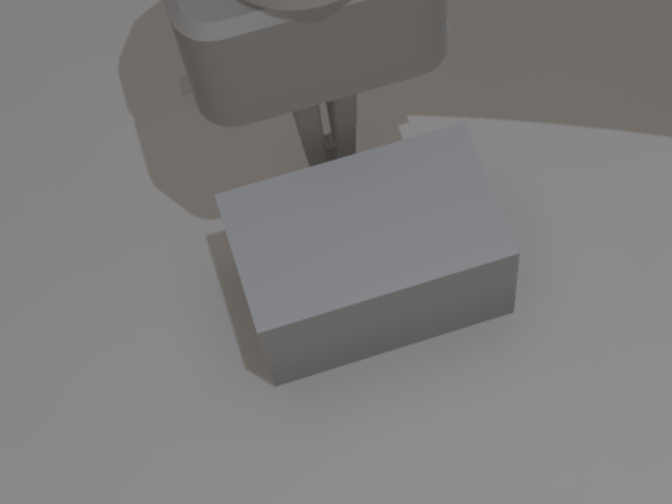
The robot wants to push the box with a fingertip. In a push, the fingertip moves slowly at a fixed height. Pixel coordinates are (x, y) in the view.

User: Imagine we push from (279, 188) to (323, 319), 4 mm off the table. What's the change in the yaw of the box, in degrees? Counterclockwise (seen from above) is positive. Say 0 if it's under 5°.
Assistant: 35
